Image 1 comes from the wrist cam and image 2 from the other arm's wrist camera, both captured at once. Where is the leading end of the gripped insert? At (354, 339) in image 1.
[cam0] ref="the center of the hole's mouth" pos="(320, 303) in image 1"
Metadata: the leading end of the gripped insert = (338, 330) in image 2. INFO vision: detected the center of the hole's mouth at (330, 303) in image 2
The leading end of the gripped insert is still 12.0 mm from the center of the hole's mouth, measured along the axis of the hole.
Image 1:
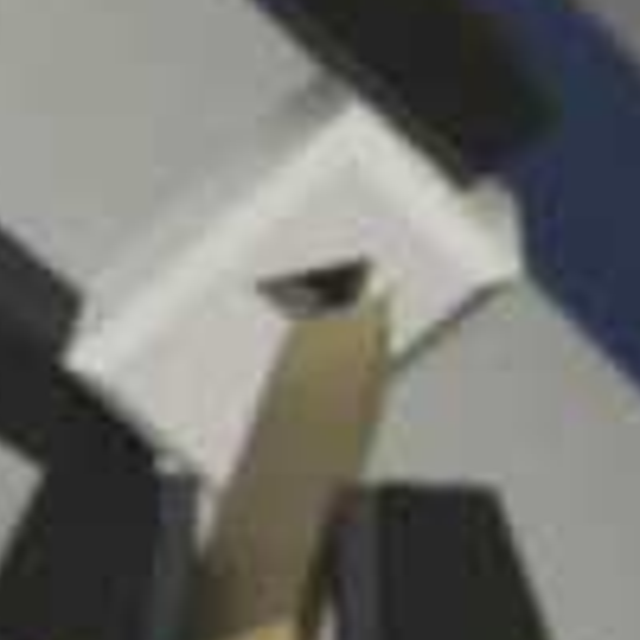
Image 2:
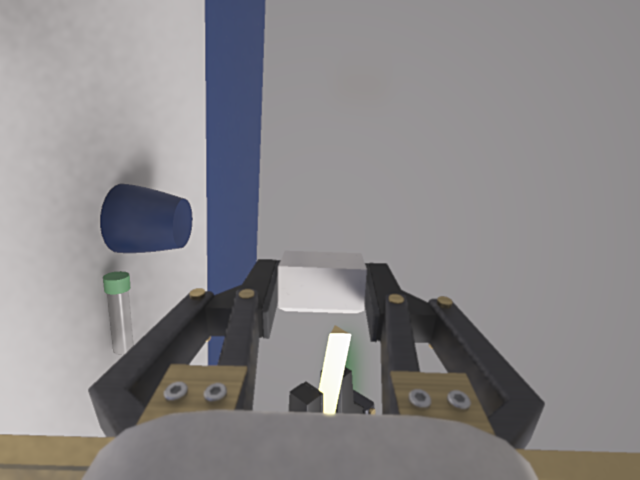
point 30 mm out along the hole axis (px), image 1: (303, 495)
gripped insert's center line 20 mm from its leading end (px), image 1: (306, 490)
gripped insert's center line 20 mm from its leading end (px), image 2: (330, 373)
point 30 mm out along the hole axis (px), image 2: (327, 368)
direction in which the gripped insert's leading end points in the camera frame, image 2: [0.17, -0.96, -0.21]
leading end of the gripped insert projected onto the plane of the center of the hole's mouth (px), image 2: (339, 304)
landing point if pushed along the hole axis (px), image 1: (358, 272)
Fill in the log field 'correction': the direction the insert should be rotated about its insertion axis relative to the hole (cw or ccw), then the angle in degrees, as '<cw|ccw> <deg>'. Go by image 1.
cw 14
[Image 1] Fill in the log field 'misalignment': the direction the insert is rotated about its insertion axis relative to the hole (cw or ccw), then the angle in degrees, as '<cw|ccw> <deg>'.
ccw 14
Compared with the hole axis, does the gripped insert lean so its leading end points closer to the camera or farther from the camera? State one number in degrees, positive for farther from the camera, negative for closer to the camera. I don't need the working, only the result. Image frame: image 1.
-4
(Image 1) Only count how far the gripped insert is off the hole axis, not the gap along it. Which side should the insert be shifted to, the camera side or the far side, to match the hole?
The far side, 2.8 mm.
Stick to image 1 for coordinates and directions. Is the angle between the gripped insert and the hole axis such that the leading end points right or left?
right
